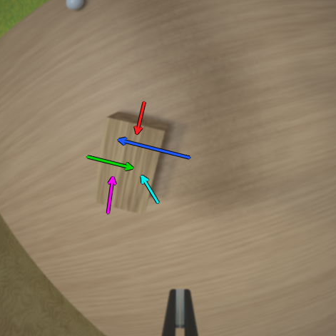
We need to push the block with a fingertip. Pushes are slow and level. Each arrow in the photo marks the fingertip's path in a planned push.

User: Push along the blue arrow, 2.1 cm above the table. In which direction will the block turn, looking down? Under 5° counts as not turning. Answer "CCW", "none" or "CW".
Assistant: CCW
